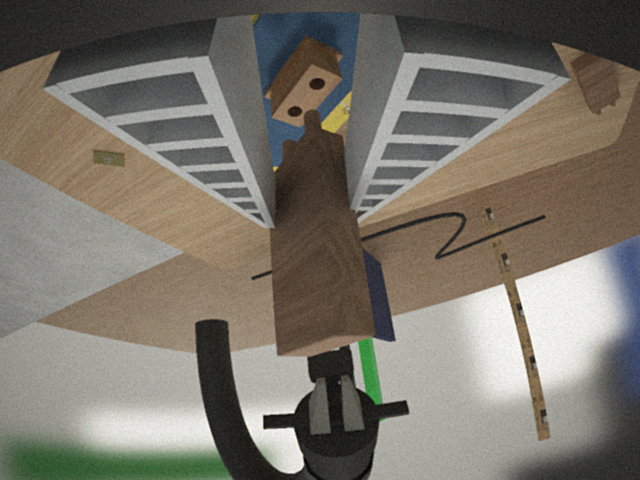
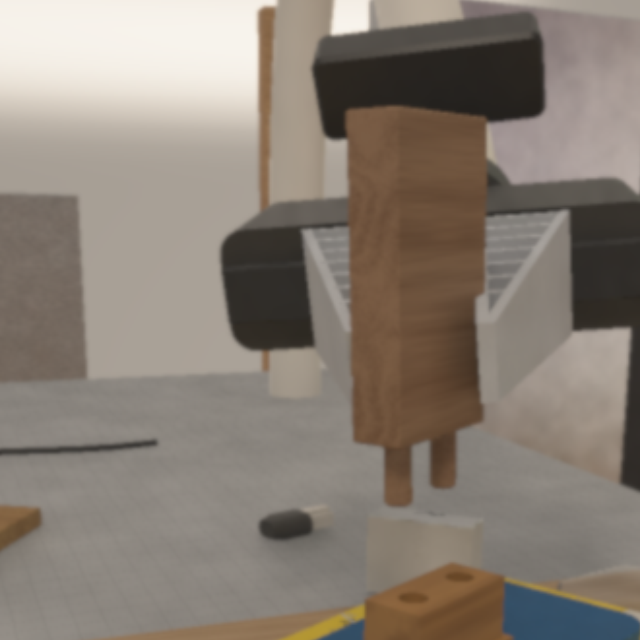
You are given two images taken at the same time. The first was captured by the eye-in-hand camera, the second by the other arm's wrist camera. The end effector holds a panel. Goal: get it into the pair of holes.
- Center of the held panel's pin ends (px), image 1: (299, 129)
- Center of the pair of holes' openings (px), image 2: (437, 587)
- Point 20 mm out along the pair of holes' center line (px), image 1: (310, 130)
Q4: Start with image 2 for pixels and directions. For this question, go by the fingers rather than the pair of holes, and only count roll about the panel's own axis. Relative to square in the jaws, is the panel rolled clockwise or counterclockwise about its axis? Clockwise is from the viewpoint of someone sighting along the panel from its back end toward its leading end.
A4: Clockwise
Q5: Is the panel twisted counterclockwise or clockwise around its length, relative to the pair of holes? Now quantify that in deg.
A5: Counterclockwise, 3 deg
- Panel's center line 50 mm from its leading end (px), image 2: (420, 272)
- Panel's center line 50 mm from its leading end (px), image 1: (311, 246)
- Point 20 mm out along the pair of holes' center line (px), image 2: (439, 503)
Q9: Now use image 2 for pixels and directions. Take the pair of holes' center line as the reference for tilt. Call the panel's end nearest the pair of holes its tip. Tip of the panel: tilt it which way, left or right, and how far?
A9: 2° to the left
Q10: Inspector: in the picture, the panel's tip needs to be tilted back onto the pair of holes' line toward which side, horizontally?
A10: Left
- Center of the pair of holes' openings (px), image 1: (305, 98)
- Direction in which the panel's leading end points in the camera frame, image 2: [0.00, 0.97, 0.24]
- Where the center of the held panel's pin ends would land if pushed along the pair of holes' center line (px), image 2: (419, 582)
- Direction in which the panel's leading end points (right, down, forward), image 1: [-0.10, -0.90, 0.43]
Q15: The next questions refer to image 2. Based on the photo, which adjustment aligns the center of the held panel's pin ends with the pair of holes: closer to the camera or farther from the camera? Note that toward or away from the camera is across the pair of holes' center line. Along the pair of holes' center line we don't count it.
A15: Closer
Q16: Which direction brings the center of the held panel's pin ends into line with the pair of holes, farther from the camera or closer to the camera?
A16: Closer
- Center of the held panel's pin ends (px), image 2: (421, 495)
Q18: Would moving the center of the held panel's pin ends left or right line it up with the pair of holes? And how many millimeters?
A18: Right, 4 mm
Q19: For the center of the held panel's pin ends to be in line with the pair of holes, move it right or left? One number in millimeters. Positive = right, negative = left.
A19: 4
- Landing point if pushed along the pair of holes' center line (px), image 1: (295, 94)
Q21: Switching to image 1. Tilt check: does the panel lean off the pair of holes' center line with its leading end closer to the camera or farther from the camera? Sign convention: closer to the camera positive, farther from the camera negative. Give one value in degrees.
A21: 0
